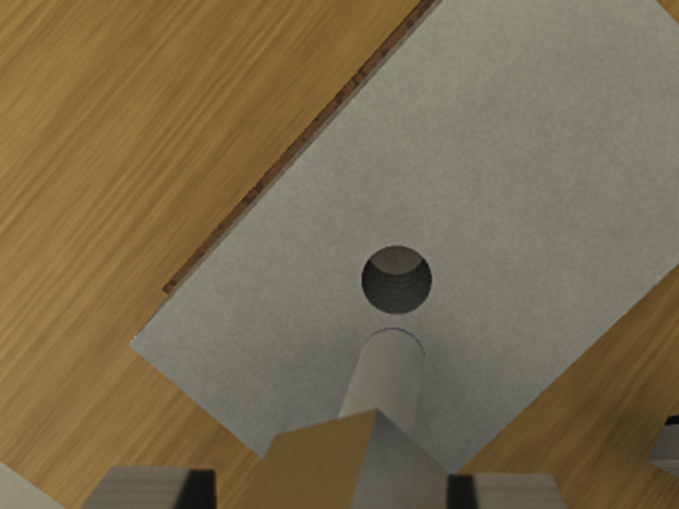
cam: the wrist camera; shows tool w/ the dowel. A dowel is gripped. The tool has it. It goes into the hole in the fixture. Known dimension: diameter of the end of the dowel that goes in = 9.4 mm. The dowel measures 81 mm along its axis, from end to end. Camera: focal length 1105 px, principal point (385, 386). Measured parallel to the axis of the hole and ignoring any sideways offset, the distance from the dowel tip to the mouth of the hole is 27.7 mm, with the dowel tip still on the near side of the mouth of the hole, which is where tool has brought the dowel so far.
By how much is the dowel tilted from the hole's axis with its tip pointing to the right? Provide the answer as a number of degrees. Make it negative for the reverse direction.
+4.4
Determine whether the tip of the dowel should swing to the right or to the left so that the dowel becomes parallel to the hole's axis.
Left
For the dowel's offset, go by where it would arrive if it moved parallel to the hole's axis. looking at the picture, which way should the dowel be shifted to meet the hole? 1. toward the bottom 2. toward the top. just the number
2
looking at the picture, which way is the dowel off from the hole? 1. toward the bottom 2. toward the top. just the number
1
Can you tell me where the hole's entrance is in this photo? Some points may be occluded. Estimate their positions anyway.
(396, 280)
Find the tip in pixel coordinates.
(392, 358)
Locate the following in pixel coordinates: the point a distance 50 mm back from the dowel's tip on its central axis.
(356, 497)
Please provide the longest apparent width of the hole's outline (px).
71 px
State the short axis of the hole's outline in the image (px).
68 px
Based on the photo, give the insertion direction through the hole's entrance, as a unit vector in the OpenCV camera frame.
[0.01, -0.32, 0.95]
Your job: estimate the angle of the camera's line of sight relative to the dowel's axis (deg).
17.9 deg
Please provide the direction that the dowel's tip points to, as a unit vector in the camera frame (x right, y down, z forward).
[0.08, -0.32, 0.94]
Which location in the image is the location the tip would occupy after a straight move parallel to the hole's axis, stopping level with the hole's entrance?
(393, 310)
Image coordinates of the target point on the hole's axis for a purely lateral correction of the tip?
(397, 324)
